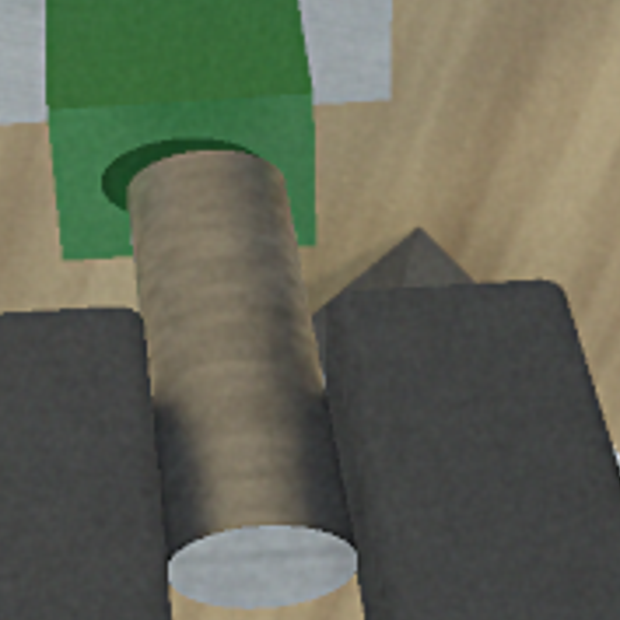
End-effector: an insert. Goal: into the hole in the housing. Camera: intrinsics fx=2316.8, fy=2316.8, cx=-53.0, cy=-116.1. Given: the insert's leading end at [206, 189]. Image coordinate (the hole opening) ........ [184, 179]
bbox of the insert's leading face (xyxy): [127, 150, 284, 227]
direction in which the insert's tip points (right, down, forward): [0.00, -0.53, 0.85]
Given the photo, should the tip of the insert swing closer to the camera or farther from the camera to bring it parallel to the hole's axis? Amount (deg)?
closer, 2°
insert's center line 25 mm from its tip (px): [259, 550]
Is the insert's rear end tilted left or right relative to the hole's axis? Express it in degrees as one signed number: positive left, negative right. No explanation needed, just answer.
-2
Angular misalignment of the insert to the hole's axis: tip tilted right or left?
left
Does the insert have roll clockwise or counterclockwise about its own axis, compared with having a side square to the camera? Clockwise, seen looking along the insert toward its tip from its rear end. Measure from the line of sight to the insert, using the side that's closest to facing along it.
clockwise
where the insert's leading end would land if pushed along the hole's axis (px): [201, 139]
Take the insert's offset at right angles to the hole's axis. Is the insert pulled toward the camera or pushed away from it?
pulled
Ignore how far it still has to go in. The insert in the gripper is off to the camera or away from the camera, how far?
To the camera, 2.8 mm.
